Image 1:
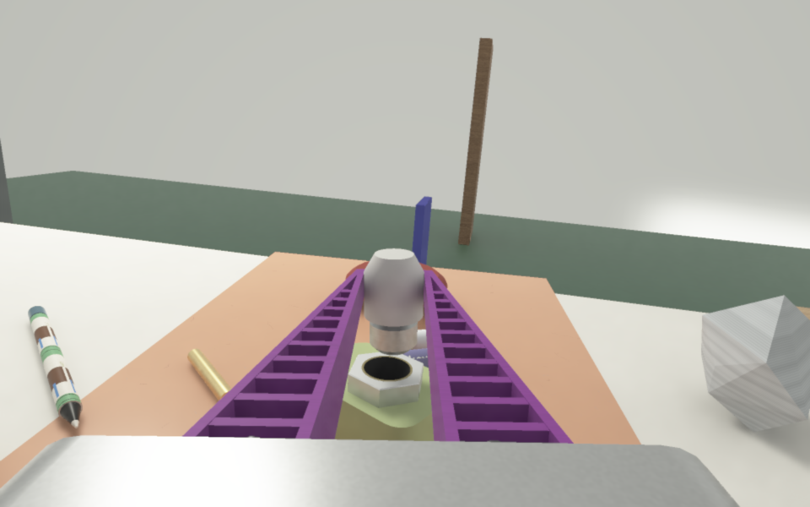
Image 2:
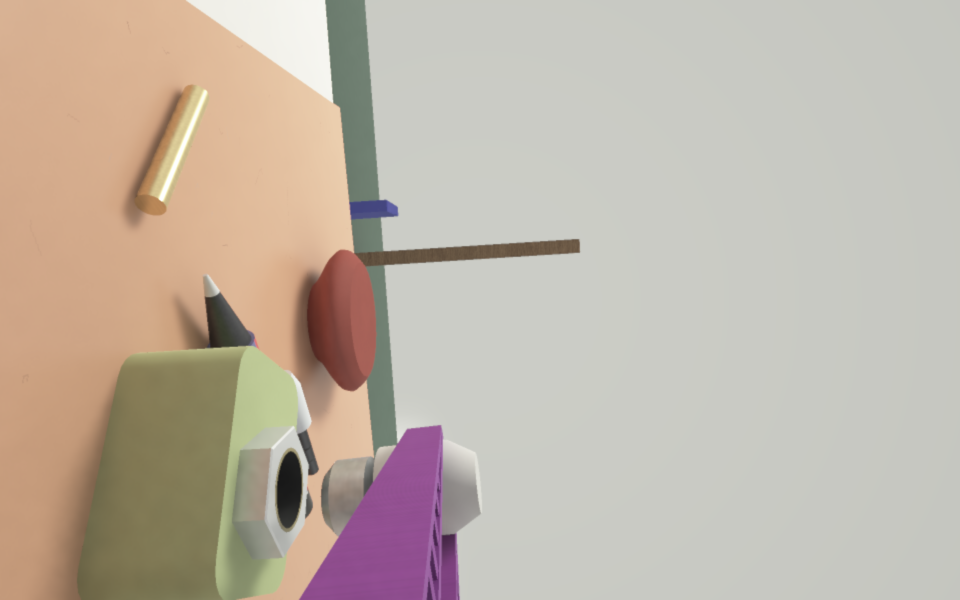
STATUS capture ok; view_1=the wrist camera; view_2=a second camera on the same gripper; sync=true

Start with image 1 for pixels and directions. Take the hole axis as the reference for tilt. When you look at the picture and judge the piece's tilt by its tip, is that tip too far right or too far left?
The tip is too far right.
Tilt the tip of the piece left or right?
Left
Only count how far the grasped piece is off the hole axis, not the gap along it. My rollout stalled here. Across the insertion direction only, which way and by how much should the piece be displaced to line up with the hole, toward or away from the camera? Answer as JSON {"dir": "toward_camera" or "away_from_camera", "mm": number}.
{"dir": "away_from_camera", "mm": 2.6}
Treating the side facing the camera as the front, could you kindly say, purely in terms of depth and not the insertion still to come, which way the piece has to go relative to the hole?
Toward the back
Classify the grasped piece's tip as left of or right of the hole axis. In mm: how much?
1.8 mm right
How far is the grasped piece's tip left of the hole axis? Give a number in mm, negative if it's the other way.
-1.8
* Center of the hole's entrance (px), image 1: [387, 368]
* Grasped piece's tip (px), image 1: [393, 347]
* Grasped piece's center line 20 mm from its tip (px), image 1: [393, 299]
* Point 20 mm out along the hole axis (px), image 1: [390, 322]
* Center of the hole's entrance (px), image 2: [289, 489]
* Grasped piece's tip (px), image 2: [329, 498]
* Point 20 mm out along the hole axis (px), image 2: [367, 484]
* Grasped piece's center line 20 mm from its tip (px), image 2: [407, 490]
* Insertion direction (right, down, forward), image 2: [-1.00, 0.06, 0.02]
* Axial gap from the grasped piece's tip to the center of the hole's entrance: 10.6 mm
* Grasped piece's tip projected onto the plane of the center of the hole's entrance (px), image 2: [287, 501]
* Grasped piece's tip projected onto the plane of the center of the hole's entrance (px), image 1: [391, 371]
